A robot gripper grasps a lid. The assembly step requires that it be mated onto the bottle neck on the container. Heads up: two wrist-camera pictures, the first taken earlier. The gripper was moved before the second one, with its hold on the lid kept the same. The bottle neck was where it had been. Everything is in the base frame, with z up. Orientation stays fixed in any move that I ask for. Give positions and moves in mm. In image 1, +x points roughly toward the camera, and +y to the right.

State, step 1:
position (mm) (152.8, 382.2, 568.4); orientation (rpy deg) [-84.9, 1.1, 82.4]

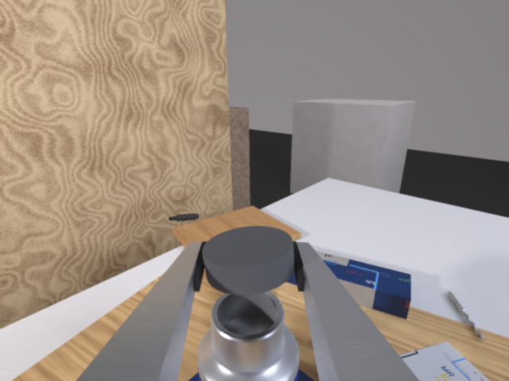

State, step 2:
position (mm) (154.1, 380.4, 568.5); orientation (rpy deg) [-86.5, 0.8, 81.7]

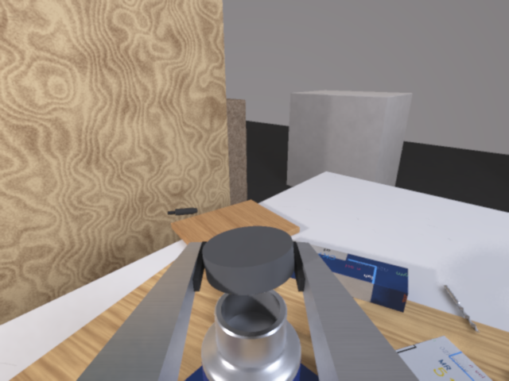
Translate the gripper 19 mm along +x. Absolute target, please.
(173.1, 380.4, 568.5)
